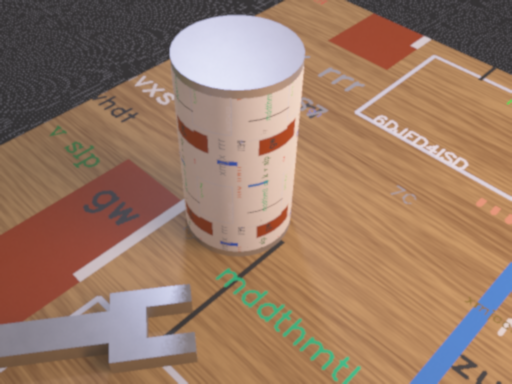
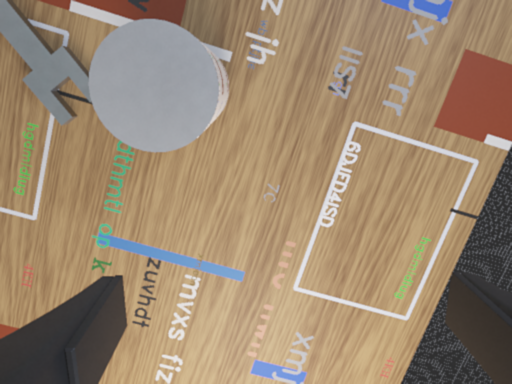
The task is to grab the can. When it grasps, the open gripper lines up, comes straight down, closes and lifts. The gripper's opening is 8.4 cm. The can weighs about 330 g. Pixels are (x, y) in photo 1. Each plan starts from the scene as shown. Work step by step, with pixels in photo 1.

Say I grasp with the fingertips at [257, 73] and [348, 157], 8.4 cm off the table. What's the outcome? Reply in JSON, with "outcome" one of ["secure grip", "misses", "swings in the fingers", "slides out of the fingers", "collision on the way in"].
Way in: a finger hits the can at [247, 16].
Answer: {"outcome": "collision on the way in"}

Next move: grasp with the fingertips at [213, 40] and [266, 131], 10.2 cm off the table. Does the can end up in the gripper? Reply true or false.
Way in: clear.
The fingers overlap it by 2.0 cm from their tips.
Width at the pads: 6.5 cm
Once gripped, the pads press on it head-on.
Weight: about 330 g
Center of mass: [238, 143], 0.1 cm horizontally from the middle of where it's gripped
The pads can hold that.
Answer: true

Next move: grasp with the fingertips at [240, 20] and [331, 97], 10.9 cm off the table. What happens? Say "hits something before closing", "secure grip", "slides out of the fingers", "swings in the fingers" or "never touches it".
Way in: clear.
The fingers overlap it by 1.3 cm from their tips.
They meet a corner or a slope.
That's too steep for friction to hold.
Answer: slides out of the fingers
